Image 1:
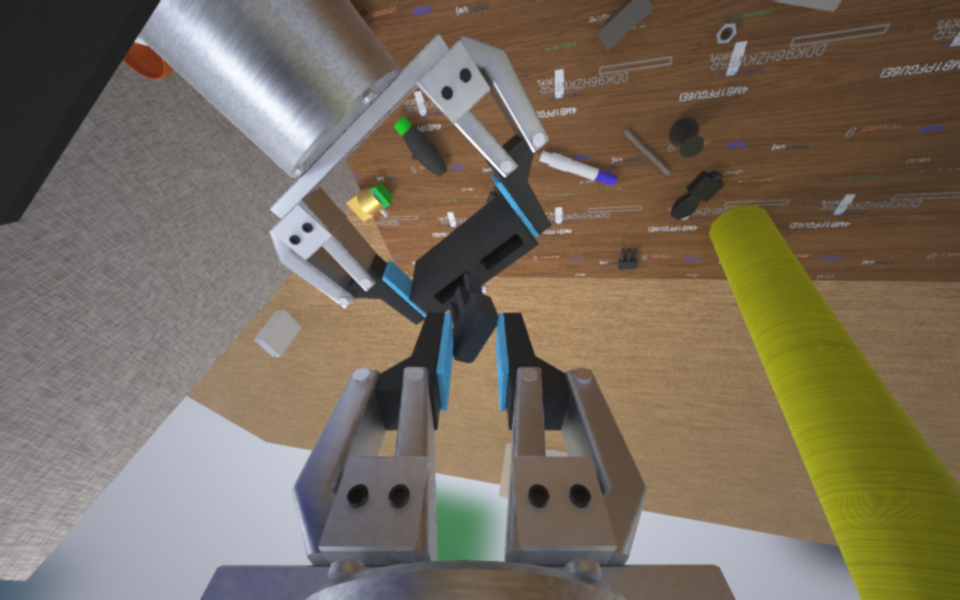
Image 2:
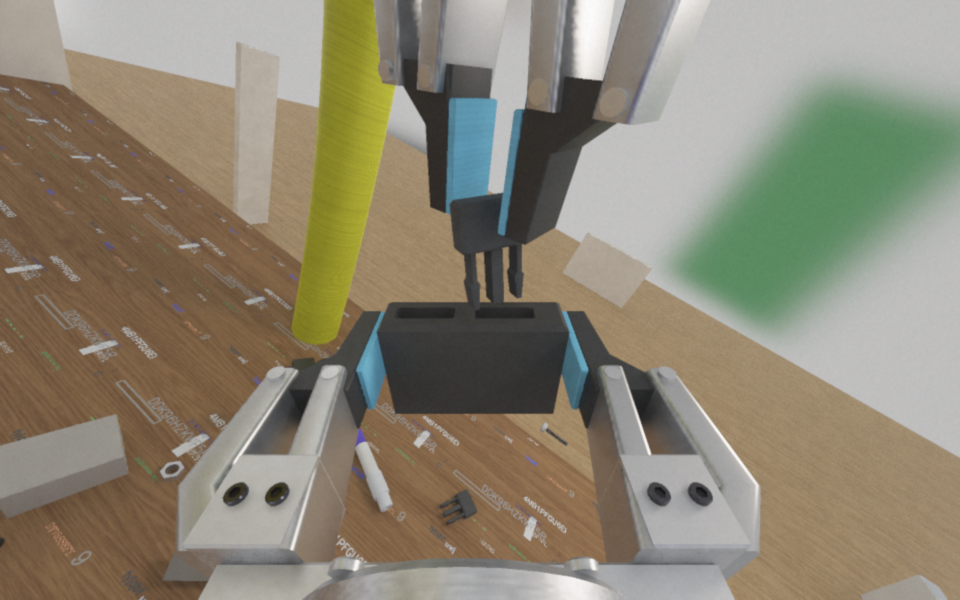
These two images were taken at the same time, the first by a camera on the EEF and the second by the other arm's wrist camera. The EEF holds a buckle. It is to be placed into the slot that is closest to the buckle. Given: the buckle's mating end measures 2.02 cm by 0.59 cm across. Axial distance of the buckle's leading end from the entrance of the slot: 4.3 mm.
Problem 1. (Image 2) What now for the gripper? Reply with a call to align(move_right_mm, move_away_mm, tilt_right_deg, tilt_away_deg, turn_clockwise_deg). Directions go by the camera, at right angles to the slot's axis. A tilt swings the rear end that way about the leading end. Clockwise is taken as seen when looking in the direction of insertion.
align(3.5, -1.3, 4, -5, 24)
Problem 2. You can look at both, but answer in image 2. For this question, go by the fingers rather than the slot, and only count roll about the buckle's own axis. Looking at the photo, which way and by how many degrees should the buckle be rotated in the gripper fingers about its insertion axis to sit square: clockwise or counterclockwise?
counterclockwise, 28°
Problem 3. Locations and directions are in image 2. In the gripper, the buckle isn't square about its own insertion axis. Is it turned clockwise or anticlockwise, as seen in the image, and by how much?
clockwise, 28°
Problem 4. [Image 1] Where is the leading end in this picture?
(462, 290)
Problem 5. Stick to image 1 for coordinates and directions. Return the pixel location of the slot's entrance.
(454, 288)
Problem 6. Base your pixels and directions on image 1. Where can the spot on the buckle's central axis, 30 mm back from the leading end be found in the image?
(474, 332)
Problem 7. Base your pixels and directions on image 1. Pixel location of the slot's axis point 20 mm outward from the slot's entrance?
(455, 312)
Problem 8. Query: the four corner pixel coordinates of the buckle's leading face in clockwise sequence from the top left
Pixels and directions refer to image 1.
(465, 272), (477, 276), (459, 308), (448, 304)
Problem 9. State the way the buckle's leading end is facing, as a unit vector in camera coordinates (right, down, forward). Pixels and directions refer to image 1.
[-0.20, -0.55, 0.81]
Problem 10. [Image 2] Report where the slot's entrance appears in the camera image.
(504, 313)
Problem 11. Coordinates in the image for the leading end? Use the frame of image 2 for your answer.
(495, 300)
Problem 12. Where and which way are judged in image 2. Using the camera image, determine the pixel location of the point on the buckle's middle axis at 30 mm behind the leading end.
(491, 212)
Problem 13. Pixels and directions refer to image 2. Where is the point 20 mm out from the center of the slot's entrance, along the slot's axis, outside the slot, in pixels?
(507, 261)
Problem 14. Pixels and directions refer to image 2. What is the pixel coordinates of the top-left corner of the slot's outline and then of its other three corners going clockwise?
(475, 307), (533, 307), (535, 318), (474, 318)
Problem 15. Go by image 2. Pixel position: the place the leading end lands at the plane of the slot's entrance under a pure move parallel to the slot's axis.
(494, 310)
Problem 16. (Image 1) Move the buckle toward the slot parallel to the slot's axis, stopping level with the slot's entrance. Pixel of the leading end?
(461, 286)
